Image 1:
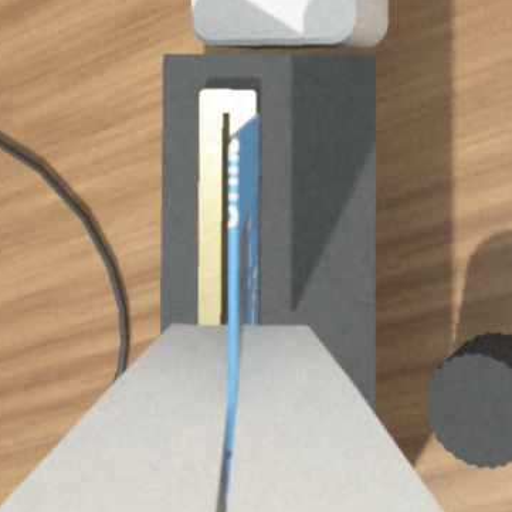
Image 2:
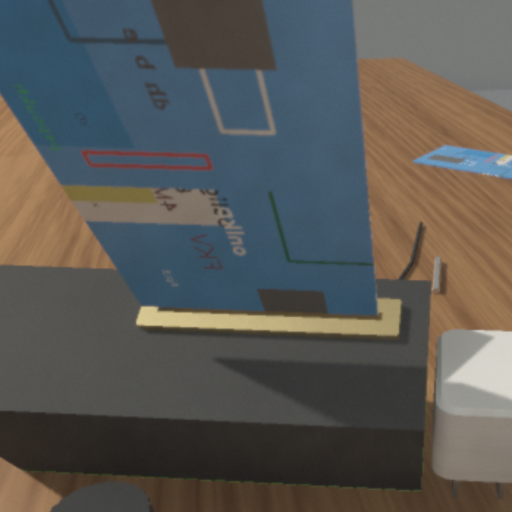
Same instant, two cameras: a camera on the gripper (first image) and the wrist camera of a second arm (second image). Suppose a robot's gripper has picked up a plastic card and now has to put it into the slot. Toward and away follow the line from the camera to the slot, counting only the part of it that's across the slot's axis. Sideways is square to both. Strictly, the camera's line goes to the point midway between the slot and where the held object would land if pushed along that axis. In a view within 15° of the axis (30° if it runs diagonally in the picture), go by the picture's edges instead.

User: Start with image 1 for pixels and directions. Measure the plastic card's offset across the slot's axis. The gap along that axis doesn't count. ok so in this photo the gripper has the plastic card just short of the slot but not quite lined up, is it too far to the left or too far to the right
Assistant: too far to the right
